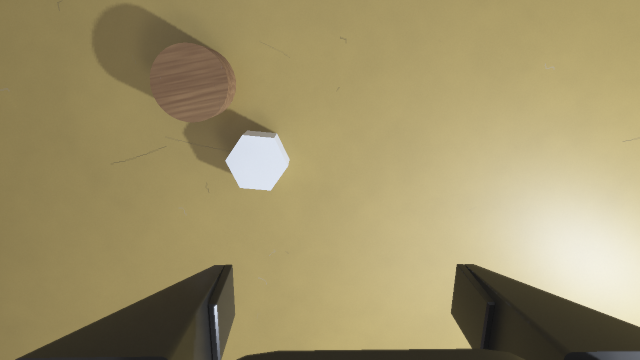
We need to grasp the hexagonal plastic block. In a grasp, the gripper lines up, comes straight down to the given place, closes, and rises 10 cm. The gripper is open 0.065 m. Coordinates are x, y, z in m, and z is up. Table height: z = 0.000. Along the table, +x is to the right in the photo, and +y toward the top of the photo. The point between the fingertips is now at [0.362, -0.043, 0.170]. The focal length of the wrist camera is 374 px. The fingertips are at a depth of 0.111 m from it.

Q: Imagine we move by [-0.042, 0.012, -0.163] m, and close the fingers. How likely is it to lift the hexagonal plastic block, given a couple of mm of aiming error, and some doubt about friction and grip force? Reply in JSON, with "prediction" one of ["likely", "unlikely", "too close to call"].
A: {"prediction": "too close to call"}
